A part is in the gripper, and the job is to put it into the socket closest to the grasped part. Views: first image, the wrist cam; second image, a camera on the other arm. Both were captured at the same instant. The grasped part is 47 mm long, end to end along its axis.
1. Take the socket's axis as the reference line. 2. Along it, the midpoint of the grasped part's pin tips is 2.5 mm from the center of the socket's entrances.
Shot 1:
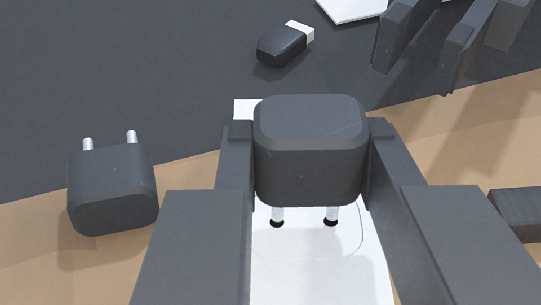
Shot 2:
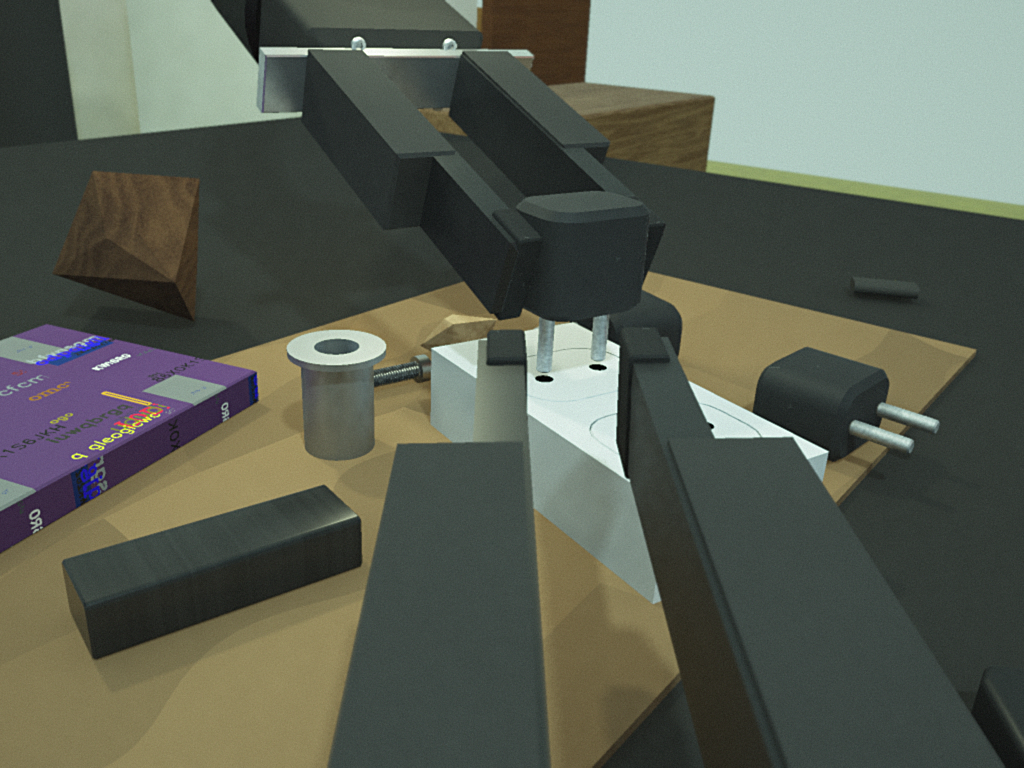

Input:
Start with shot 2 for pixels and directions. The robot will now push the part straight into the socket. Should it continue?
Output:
Yes. It's lined up and straight, so push it straight in.
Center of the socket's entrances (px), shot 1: (303, 221)
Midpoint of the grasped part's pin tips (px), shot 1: (304, 217)
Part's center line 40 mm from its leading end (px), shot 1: (309, 132)
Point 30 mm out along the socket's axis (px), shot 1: (307, 161)
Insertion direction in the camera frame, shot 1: [0.01, 0.72, 0.70]
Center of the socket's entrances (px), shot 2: (571, 372)
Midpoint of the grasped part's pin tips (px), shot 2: (571, 364)
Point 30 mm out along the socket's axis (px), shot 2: (579, 271)
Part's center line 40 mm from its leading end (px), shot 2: (582, 225)
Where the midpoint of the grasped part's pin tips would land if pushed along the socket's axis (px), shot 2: (570, 373)
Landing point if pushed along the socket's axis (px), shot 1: (304, 221)
